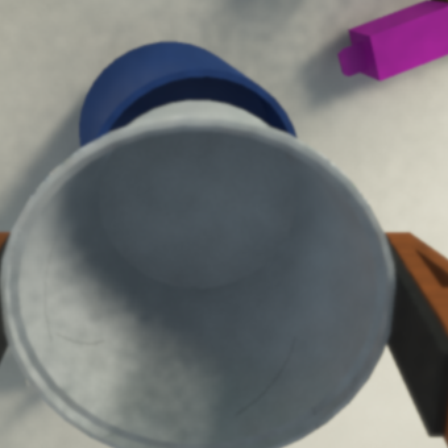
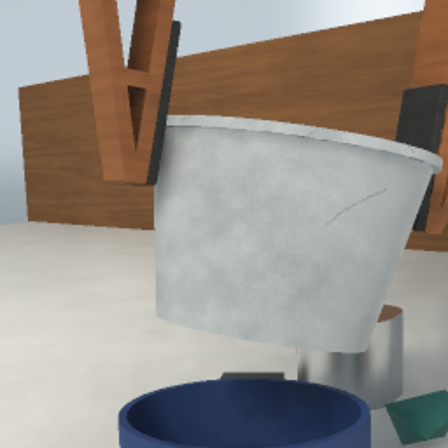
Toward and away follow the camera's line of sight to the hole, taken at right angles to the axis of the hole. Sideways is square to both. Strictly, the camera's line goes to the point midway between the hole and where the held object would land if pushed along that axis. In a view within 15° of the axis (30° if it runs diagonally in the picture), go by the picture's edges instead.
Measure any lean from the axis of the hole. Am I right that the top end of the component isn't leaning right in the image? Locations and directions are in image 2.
No

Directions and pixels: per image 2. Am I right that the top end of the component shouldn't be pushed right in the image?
Yes

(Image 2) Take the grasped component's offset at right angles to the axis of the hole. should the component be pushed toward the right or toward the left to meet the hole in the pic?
toward the left

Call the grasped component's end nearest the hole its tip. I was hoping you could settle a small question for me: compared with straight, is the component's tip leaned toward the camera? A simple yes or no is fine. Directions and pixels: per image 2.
Yes
